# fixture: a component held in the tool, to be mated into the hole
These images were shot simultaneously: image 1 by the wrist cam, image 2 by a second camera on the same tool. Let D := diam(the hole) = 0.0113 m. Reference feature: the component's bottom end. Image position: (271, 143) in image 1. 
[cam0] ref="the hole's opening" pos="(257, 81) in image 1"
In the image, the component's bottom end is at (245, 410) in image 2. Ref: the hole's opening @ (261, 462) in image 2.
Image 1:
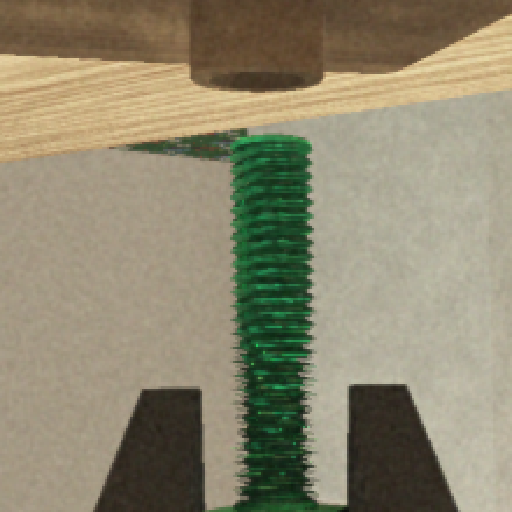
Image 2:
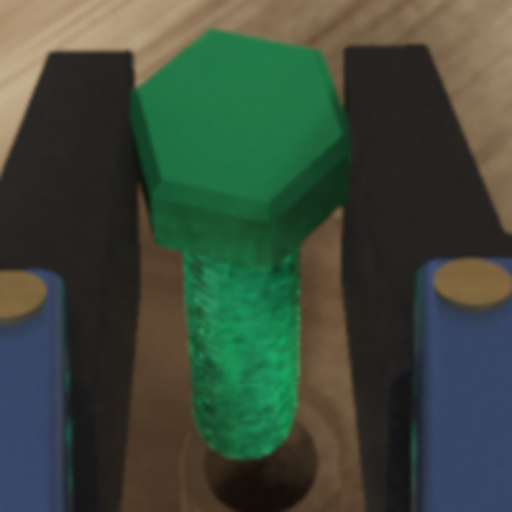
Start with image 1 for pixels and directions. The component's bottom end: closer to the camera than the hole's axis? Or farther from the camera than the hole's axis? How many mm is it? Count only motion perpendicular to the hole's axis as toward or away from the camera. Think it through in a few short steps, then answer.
Image 1: tip at (271, 143), hole at (257, 81)
Image 2: tip at (245, 410), hole at (261, 462)
Let g be the gap along the axis, d the offset away from image 1's camera, and s the offset to the right in image 1
s ≈ 1.6 mm
In image 1 it looks 7.3 mm out along the axis: 0.98 g + 0.18 d = 7.3
In image 2 it looks 4.6 mm out along the axis: 0.48 g + 0.88 d - 0.01 s = 4.6
Solving: g = 7.2 mm, d = 1.3 mm
Final answer: 1.3 mm farther
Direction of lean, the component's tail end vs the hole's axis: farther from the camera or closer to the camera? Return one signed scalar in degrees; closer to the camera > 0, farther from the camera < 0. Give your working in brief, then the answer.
If it were straight, the component would be seen about 82° from end-on
It's seen about 76° from end-on
Its tail end leans 82 - 76 = 6° closer to the camera, so its tip points farther from the camera
Final answer: 6
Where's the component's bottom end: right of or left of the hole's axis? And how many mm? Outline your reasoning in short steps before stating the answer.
Tip at (271, 143), hole at (257, 81)
Gap along the axis ≈ 7.2 mm
Pushed straight in, it lands at (270, 83)
Its miss has a component of 13.2 px right
Scale that way ≈ 8.45 px/mm
Offset = 13.2 / 8.45 = 1.6 mm
Final answer: 1.6 mm right
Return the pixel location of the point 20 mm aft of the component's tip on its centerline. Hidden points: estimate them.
(273, 311)
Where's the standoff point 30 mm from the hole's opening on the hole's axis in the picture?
(259, 336)
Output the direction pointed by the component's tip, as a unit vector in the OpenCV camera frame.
[-0.03, -0.98, 0.18]
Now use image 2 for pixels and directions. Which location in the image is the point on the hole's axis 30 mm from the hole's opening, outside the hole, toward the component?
(262, 281)
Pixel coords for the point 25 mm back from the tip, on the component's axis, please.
(242, 280)
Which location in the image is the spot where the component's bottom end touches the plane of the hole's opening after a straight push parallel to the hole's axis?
(245, 450)
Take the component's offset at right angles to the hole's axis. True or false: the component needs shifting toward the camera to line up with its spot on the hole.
True
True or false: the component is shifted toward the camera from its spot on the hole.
False
